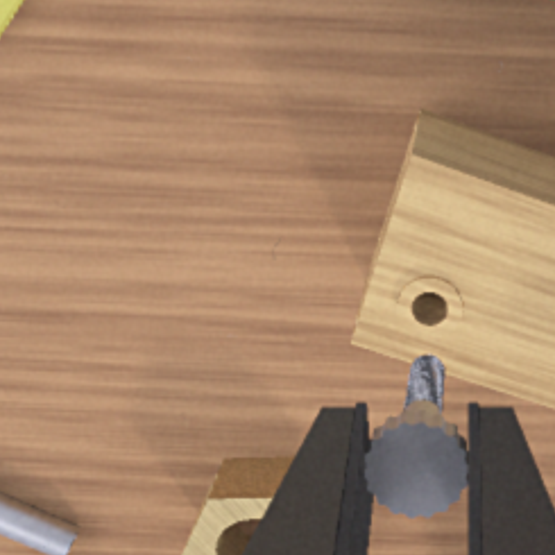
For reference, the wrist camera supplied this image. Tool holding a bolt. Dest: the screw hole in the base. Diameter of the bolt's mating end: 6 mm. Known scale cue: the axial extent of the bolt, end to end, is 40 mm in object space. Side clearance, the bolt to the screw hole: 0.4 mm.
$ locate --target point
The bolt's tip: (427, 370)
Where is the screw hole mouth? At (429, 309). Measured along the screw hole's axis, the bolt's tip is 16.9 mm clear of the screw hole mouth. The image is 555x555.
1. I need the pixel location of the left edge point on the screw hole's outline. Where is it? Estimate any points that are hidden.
(411, 307)
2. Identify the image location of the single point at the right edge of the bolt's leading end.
(444, 371)
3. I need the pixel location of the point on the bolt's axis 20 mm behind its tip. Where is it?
(422, 414)
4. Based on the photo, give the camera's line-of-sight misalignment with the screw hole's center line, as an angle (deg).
25
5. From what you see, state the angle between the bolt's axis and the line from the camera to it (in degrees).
20
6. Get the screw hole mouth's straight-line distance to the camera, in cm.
18.8 cm
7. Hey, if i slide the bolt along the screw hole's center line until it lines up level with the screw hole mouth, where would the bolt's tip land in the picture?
(431, 326)
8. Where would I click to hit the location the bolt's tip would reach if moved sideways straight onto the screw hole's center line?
(425, 351)
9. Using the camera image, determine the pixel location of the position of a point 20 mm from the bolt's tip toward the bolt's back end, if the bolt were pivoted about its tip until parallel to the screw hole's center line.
(421, 431)
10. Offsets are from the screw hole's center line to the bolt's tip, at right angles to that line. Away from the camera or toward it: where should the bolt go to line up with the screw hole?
Toward it
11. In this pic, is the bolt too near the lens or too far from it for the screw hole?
Too far
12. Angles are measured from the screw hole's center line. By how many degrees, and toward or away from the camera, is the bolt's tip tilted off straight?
9 degrees, away from the camera.
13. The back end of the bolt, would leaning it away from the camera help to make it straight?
Yes
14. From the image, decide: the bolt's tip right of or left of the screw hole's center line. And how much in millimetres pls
1 mm right
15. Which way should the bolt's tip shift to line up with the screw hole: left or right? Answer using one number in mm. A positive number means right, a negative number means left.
-1
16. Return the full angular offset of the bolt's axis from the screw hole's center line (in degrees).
9
